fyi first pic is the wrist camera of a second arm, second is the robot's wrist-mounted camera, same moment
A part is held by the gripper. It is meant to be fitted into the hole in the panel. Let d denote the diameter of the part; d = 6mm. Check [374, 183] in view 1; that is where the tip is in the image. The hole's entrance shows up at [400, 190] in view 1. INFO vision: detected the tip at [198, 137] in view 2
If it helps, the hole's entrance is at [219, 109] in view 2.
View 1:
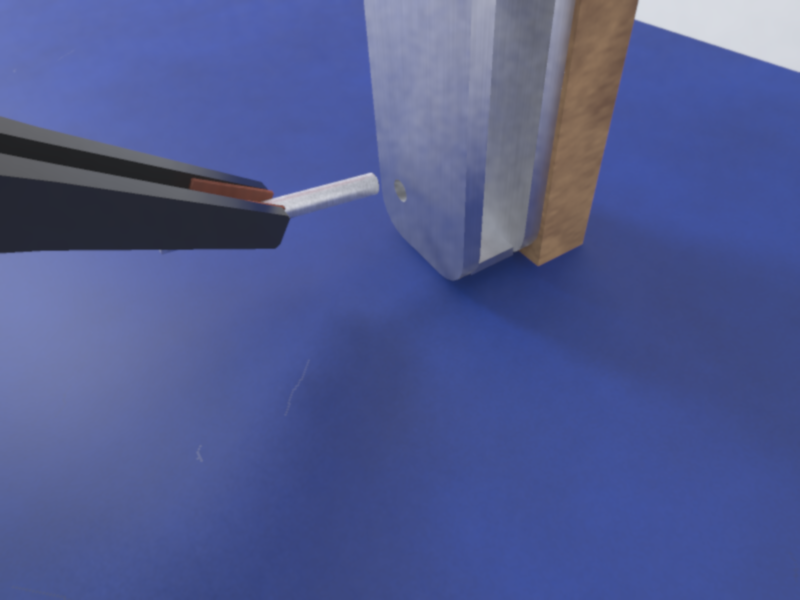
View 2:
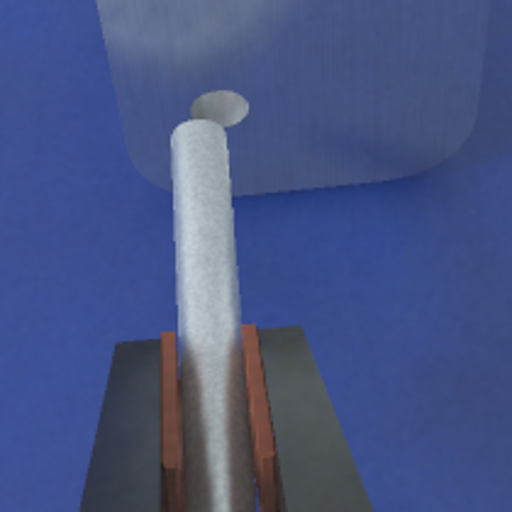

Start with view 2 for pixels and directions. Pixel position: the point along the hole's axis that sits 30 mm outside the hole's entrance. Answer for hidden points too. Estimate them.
[240, 341]
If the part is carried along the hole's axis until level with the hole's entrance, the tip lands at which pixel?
[195, 90]
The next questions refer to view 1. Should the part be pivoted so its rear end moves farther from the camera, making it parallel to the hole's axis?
Yes
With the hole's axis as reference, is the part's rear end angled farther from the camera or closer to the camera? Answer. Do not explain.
Closer
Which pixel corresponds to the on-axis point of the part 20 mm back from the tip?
[307, 201]
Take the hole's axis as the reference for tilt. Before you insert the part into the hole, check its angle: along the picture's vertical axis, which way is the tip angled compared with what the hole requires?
Down
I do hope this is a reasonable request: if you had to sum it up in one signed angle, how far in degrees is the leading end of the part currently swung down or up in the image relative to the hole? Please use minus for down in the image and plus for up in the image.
-5°
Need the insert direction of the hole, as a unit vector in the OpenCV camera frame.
[0.85, -0.41, 0.33]
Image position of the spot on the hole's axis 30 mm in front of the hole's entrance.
[303, 229]
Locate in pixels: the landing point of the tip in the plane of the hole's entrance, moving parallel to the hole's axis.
[394, 175]
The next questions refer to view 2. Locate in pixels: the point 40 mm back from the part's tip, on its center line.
[218, 466]
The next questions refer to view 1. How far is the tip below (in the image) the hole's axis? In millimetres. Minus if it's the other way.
-4
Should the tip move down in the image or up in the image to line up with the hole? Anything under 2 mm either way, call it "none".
Down
